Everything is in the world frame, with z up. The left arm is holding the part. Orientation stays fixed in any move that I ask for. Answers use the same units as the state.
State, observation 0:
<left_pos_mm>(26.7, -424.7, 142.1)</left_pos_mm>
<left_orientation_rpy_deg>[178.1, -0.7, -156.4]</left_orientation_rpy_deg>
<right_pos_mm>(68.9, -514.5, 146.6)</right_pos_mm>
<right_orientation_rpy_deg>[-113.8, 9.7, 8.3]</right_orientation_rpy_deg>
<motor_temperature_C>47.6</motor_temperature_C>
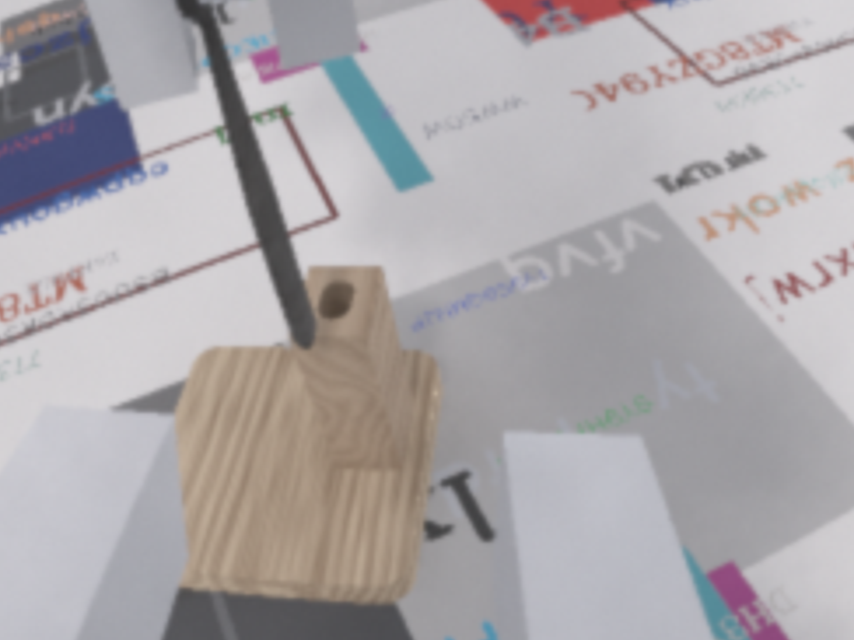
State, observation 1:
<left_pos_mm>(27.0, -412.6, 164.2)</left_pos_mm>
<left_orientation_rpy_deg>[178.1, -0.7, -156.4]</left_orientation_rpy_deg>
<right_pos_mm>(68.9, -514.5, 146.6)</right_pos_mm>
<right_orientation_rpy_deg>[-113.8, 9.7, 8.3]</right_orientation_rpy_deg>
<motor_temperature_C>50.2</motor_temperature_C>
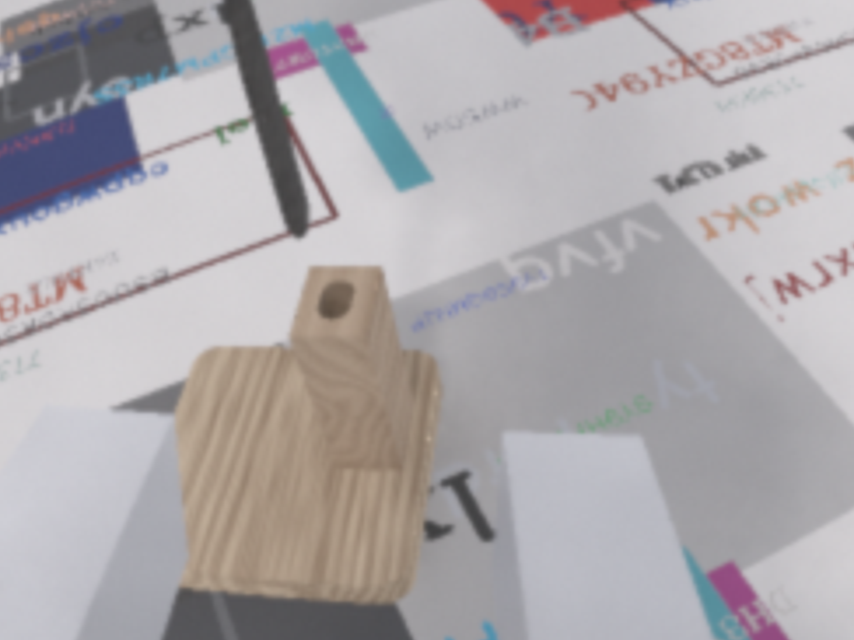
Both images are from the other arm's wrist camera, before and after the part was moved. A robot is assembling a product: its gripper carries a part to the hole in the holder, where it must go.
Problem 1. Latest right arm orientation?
[-113.8, 9.7, 8.3]
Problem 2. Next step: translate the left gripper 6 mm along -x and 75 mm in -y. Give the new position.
(21.0, -487.6, 164.2)
